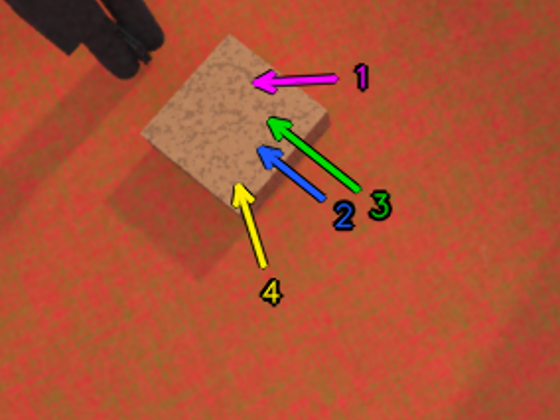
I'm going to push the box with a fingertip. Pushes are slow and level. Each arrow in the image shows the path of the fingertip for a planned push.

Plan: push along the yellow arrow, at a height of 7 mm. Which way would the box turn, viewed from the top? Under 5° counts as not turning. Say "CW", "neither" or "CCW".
CW
